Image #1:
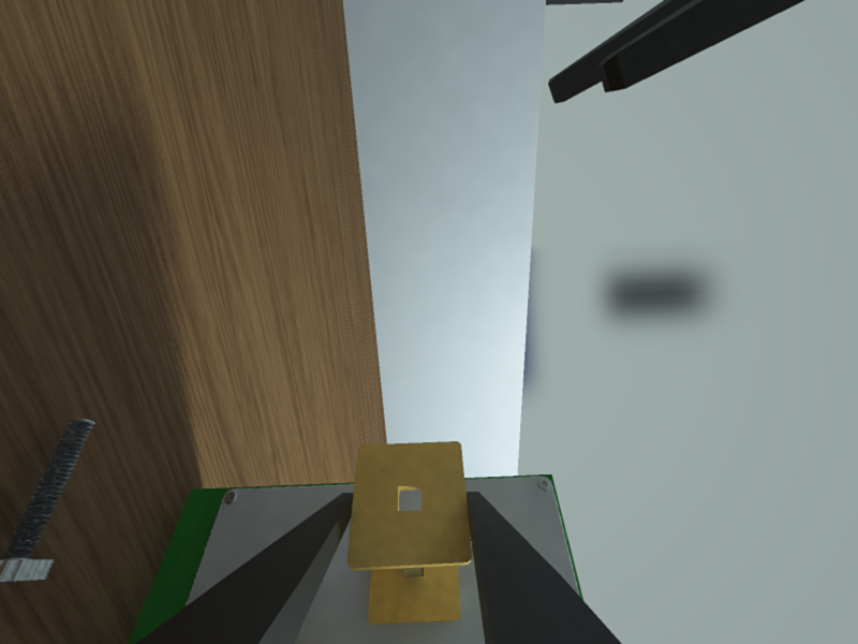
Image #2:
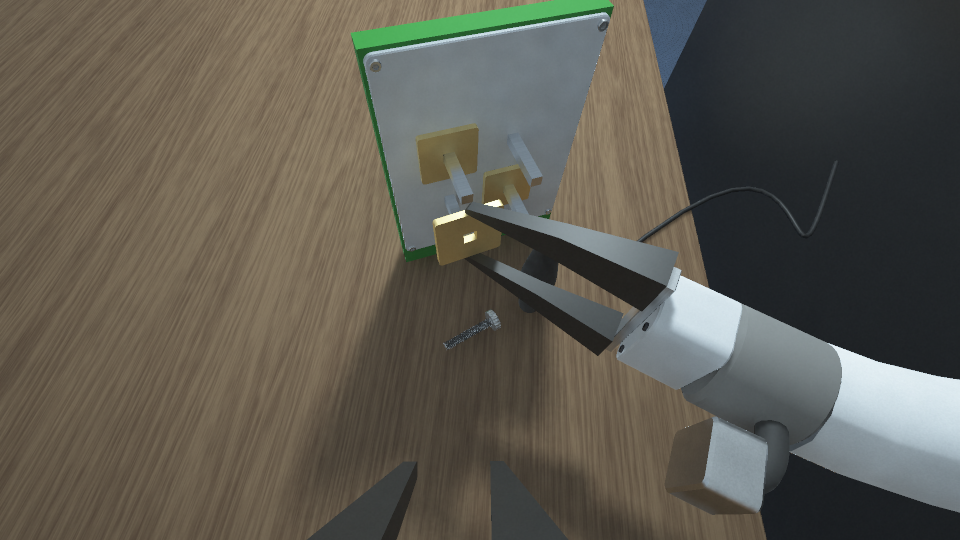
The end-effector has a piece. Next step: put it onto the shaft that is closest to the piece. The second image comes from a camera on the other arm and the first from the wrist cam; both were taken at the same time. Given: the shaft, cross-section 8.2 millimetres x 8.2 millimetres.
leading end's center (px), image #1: (410, 501)
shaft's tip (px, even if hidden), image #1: (408, 545)
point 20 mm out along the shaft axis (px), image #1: (405, 531)
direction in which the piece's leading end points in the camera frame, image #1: [-0.01, 0.67, 0.74]
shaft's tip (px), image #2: (467, 199)
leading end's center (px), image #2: (467, 231)
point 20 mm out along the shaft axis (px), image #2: (477, 222)
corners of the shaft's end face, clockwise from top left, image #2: (461, 196), (473, 193), (473, 201), (461, 204)
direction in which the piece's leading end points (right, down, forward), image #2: [-0.38, -0.79, 0.48]
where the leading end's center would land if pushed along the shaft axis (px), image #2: (454, 200)
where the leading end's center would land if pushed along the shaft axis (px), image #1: (414, 522)
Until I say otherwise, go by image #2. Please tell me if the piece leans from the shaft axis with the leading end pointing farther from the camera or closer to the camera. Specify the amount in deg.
farther, 1°
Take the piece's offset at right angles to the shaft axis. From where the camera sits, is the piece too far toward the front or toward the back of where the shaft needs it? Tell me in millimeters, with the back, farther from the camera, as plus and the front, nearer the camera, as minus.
-4 mm
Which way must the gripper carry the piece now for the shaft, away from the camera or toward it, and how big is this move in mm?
Away from the camera, 4 mm.
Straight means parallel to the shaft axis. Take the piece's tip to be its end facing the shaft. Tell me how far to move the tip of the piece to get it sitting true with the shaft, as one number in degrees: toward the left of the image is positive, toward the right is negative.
-3°
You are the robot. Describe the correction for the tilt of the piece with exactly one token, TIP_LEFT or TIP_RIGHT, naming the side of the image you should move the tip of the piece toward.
TIP_RIGHT
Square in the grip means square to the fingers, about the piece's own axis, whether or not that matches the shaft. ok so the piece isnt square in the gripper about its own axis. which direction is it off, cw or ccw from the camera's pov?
ccw
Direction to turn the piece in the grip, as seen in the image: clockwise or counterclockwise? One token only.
clockwise
